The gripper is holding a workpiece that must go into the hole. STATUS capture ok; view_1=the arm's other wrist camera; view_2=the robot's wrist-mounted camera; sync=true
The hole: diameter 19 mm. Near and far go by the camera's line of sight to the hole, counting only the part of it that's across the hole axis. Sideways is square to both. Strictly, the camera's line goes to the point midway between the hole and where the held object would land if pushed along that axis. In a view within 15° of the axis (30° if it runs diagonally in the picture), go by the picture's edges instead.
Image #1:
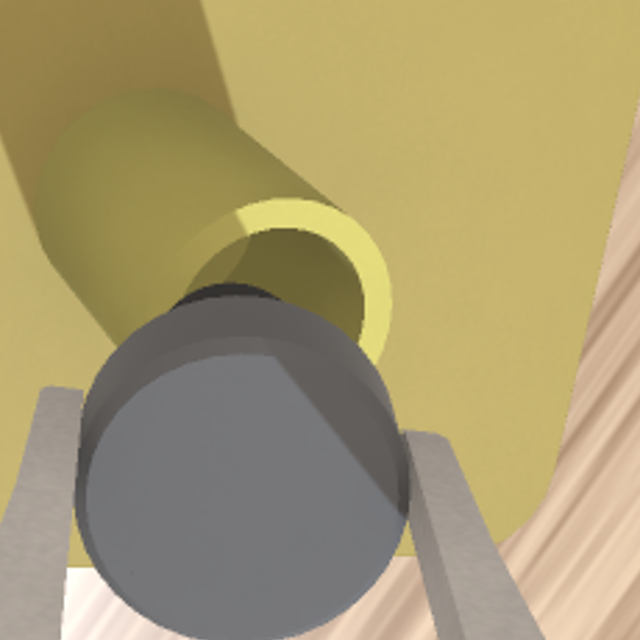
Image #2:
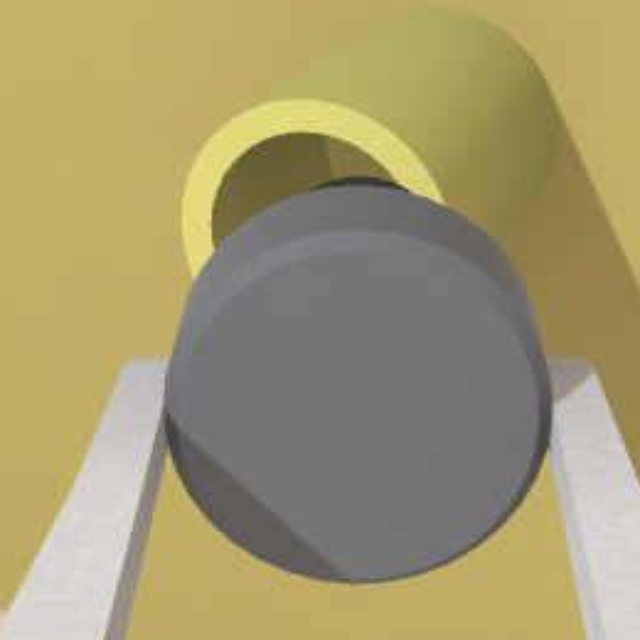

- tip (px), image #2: [360, 258]
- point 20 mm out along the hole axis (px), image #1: [364, 420]
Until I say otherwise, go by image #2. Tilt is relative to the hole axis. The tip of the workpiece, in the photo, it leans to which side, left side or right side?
left
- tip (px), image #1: [229, 356]
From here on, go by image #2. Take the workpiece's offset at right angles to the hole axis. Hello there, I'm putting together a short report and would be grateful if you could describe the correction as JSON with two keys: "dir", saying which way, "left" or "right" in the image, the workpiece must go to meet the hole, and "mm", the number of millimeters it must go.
{"dir": "left", "mm": 5.8}
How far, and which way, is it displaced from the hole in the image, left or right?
5.8 mm right
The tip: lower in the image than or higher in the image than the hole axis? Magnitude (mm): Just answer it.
higher, 0.9 mm
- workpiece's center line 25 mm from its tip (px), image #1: [240, 482]
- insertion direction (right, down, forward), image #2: [0.34, -0.26, 0.90]
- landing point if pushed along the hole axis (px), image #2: [379, 238]
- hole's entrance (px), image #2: [314, 240]
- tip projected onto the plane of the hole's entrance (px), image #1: [210, 335]
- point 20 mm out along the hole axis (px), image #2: [213, 332]
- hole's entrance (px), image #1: [270, 325]
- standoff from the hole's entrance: 4.7 mm
